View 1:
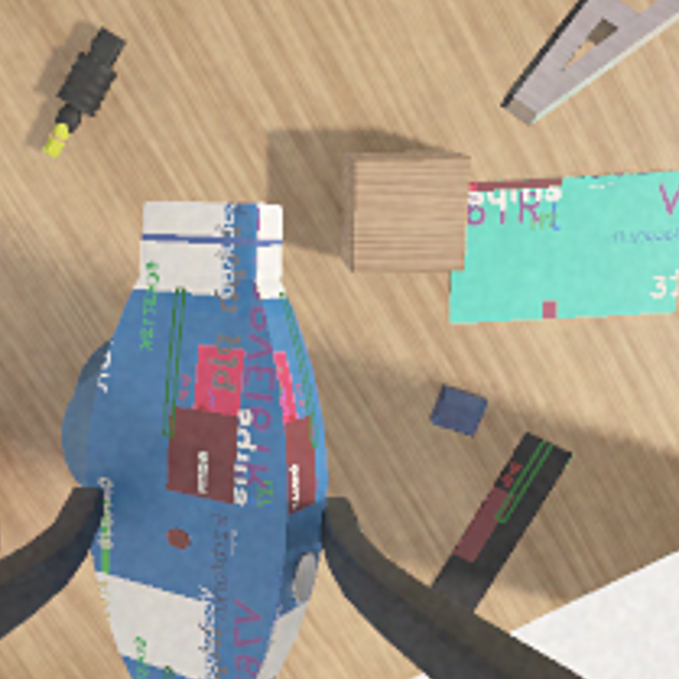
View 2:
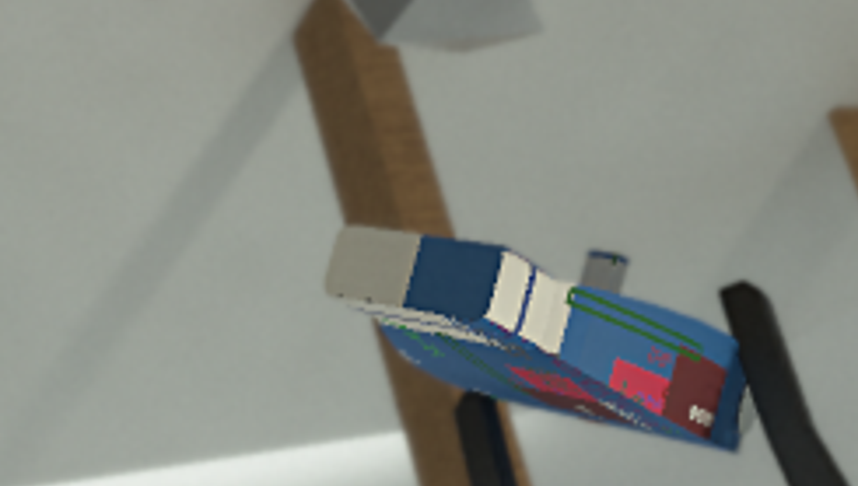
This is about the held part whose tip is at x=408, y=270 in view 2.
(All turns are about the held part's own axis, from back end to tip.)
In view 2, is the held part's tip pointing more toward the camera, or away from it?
Toward
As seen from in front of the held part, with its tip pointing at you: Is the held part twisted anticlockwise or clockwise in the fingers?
Clockwise
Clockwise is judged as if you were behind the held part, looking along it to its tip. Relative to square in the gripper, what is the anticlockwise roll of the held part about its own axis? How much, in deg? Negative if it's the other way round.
32.0
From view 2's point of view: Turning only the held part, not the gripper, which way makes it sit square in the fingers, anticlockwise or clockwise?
Anticlockwise
